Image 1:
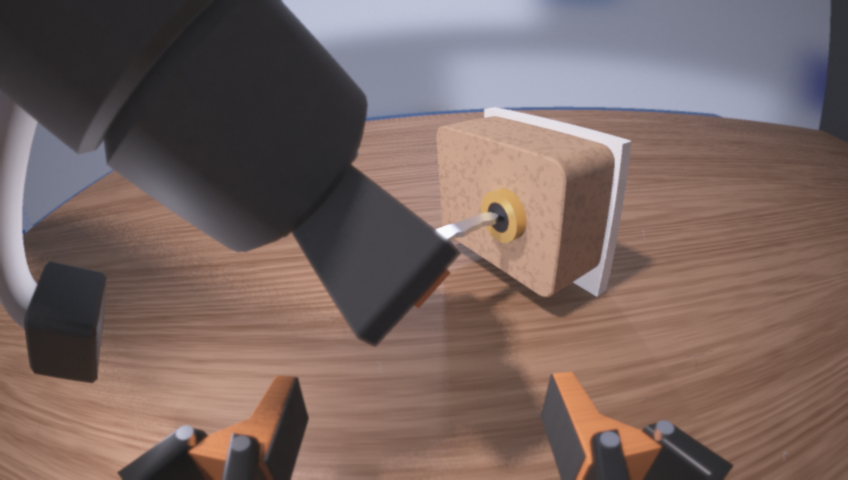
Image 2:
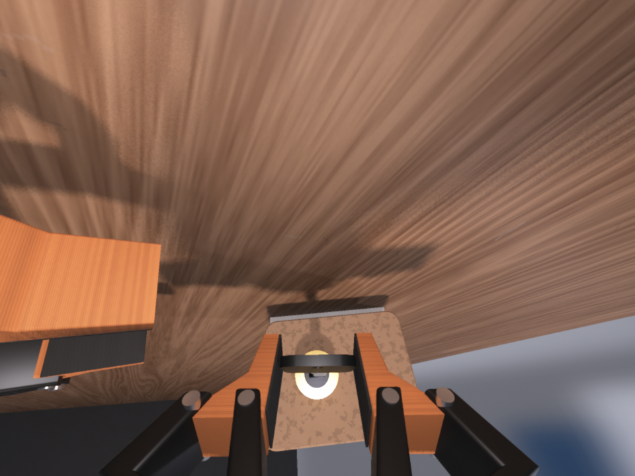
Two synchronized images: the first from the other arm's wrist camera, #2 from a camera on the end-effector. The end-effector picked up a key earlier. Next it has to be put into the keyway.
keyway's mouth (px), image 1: (498, 217)
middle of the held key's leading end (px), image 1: (496, 216)
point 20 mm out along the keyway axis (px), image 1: (460, 232)
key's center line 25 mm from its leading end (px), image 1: (449, 234)
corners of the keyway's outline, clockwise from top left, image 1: (491, 210), (504, 217), (504, 224), (491, 217)
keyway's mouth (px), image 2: (316, 373)
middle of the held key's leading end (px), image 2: (318, 373)
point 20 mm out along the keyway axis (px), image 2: (316, 369)
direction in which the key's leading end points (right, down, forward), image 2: [0.00, 0.54, 0.84]
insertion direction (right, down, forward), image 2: [0.00, 0.55, 0.83]
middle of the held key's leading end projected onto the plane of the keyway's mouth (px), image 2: (318, 373)
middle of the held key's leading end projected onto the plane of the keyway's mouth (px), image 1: (496, 216)

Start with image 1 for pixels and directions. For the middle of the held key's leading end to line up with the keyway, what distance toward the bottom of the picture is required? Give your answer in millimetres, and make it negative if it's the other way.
1

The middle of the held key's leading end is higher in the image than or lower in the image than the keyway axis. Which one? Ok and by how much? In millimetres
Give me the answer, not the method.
higher, 1 mm

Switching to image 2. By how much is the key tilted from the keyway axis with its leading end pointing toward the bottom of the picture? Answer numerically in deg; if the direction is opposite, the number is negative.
-1

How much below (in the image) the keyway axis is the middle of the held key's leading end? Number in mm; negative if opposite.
0
